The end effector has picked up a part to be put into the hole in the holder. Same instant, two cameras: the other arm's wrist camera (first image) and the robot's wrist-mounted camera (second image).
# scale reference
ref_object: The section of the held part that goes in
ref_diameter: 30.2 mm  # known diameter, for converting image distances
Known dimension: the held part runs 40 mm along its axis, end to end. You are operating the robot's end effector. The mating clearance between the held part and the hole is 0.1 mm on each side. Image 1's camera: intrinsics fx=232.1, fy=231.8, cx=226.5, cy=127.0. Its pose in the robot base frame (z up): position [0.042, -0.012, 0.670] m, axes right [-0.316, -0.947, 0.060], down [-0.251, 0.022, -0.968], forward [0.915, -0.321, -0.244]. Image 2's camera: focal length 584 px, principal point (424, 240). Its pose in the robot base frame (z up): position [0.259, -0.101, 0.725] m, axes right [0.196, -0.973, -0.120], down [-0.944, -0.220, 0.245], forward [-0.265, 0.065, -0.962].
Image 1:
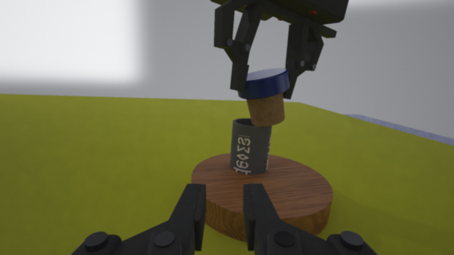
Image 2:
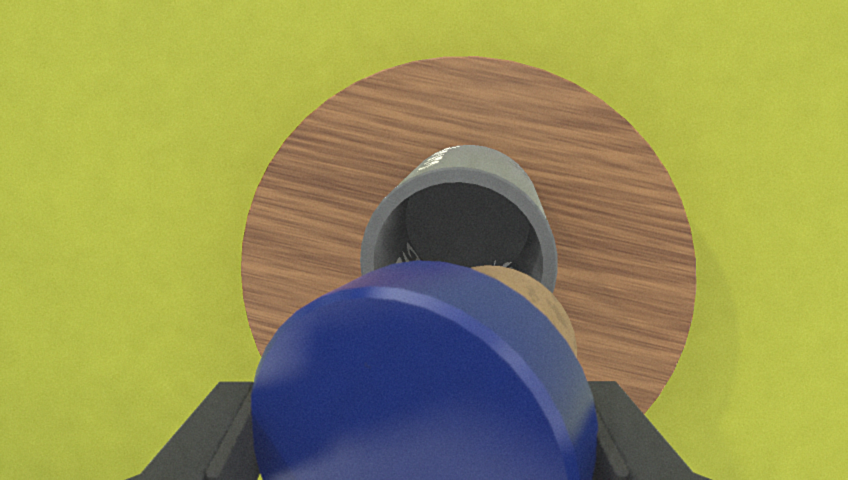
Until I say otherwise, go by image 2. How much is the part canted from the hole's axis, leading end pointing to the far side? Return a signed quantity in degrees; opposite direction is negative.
1
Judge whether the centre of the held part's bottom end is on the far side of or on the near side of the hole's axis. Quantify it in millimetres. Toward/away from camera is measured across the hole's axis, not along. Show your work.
Image 2: leading end at (495, 343), hole at (456, 266)
Image 1: leading end at (268, 120), hole at (252, 122)
Let g be the gap along the axis, d the offset away from image 2's camera, and s the offset to the right in image 2
s ≈ 8.1 mm
In image 2 it looks 11.8 mm out along the axis: 0.3 g + 0.95 d - 0.12 s = 11.8
In image 1 it looks 2.9 mm out along the axis: 0.98 g - 0.18 d + 0.12 s = 2.9
Solving: g = 4.2 mm, d = 12.1 mm
So: 12.1 mm to the far side
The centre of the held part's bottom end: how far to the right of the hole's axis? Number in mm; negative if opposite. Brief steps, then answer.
Leading end at (495, 343), hole at (456, 266)
Gap along the axis ≈ 4.3 mm
Pushed straight in, it lands at (495, 334)
Its miss has a component of 44.8 px right
Scale that way ≈ 5.54 px/mm
Offset = 44.8 / 5.54 = 8.1 mm
So: 8.1
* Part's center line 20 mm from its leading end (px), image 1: (264, 98)
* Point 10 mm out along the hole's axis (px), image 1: (253, 111)
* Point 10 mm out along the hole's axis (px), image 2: (452, 284)
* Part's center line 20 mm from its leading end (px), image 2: (454, 391)
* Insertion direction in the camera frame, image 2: [0.12, -0.25, 0.96]
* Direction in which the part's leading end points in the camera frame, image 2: [0.40, -0.19, 0.90]
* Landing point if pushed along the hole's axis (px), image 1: (267, 124)
